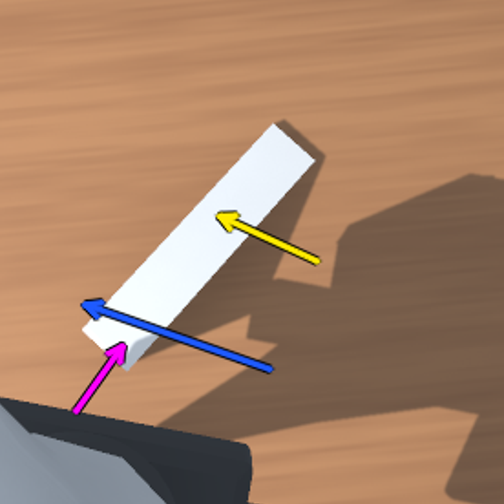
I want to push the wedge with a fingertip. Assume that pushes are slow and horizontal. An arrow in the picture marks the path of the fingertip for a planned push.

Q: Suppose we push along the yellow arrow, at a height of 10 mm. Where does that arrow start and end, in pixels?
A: From [317, 261] to [219, 216]

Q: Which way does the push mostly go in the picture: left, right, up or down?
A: left

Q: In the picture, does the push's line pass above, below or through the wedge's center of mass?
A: Above it

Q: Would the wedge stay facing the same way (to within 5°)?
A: No
